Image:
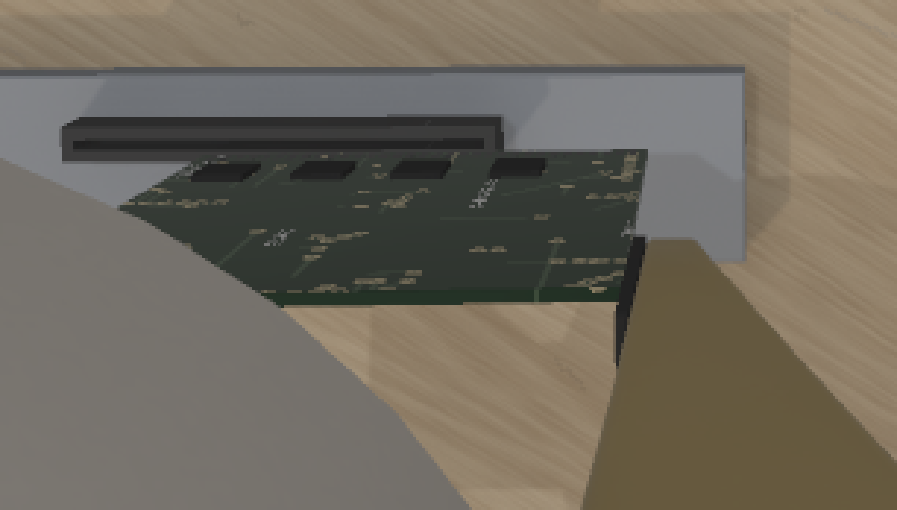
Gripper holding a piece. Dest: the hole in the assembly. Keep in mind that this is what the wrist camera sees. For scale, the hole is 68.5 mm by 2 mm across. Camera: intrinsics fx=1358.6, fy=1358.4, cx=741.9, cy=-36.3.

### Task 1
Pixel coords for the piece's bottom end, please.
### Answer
[427, 157]

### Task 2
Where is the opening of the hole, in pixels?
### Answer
[278, 144]

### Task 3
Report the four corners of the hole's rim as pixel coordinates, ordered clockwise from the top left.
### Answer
[78, 139], [477, 138], [478, 149], [79, 151]

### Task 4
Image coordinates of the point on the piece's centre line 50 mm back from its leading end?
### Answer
[343, 249]

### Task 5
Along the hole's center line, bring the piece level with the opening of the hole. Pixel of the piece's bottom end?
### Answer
[448, 132]

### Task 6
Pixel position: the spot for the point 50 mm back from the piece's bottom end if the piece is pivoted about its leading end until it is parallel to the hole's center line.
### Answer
[328, 273]

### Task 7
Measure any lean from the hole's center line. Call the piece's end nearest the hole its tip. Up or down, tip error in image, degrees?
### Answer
Down 3°

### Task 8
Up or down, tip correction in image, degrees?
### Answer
Up 3°

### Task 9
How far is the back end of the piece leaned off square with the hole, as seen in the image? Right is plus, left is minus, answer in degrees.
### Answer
2°

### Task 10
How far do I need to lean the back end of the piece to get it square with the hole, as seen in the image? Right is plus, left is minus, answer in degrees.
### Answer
-2°

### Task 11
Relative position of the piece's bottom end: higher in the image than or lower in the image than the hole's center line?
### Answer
higher

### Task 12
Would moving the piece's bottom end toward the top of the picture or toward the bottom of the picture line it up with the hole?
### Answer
down
